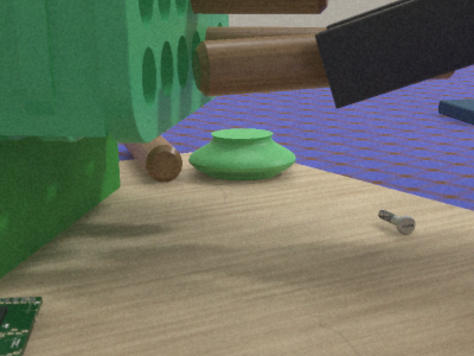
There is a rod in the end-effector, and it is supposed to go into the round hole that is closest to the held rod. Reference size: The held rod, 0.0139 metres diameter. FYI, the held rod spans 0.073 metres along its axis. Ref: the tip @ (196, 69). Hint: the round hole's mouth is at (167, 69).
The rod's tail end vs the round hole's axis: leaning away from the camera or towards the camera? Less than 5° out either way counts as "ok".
away
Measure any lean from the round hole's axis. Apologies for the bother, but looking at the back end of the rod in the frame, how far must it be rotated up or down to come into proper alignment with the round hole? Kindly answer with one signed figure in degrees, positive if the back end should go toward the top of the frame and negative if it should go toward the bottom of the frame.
-4°
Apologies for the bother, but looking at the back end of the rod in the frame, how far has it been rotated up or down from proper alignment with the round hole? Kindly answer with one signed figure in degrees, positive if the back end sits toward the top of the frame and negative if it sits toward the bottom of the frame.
+4°
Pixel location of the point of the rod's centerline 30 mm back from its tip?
(306, 62)
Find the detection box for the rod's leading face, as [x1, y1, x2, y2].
[192, 49, 201, 89]
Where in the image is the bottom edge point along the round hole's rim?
(167, 97)
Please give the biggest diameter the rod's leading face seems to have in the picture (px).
40 px
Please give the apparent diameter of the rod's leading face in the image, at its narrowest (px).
8 px
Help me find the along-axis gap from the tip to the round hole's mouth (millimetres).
7.9 mm
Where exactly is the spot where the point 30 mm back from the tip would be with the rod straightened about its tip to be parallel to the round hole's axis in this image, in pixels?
(311, 71)
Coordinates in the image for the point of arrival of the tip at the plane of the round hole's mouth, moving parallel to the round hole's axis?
(167, 69)
